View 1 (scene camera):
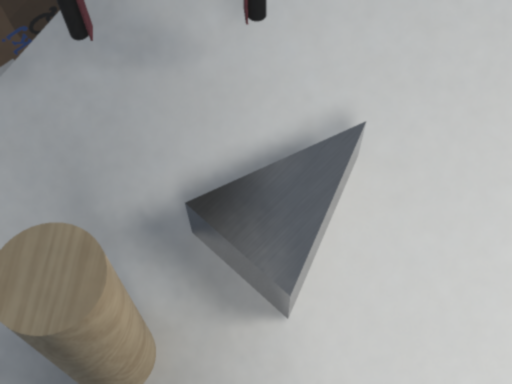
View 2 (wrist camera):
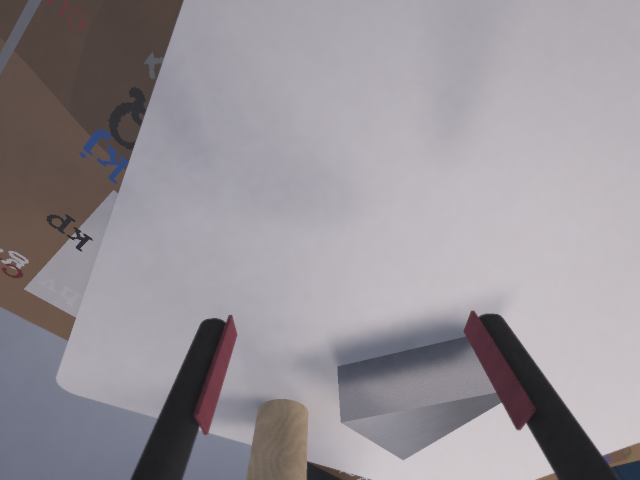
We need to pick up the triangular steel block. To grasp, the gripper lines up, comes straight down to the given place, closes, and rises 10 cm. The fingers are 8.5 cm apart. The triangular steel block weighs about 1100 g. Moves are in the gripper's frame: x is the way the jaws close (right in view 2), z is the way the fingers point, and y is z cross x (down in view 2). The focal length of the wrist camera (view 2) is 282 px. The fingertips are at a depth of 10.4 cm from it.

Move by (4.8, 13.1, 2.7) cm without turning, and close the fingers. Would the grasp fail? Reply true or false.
true

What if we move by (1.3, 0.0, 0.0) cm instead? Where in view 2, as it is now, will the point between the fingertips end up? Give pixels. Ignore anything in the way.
(384, 322)

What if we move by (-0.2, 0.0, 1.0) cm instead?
(343, 302)

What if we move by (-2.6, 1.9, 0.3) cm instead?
(286, 349)
